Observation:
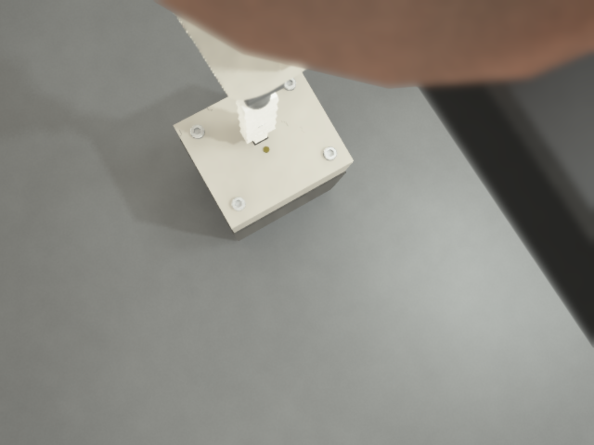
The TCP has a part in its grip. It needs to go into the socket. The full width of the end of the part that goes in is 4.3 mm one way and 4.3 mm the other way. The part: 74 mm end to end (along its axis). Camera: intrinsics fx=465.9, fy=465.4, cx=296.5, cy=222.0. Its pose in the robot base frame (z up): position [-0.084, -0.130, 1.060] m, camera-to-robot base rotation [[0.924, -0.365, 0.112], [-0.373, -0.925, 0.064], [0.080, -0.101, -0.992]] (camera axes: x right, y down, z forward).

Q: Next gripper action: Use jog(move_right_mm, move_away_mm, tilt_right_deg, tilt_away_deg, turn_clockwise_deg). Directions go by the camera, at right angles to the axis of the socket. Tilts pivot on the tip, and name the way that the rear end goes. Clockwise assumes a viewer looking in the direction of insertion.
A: jog(0.0, 0.0, 0, 0, 0)
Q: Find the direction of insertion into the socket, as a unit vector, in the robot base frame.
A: [0.00, 0.00, -1.00]
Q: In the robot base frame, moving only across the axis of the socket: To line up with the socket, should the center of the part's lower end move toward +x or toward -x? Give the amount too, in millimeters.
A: 0.0 mm
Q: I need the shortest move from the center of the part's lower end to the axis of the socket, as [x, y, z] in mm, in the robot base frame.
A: [0.0, 0.0, 0.0]
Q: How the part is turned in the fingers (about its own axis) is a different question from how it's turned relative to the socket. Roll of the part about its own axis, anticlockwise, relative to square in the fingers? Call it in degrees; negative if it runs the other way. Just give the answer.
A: -3
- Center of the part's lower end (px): (257, 134)
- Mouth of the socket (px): (257, 135)
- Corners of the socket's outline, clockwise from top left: (247, 132), (260, 125), (267, 137), (255, 144)
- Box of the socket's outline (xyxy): [247, 125, 267, 144]
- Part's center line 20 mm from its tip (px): (257, 113)
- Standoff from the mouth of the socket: 0.2 mm
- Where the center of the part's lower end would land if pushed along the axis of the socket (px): (257, 135)
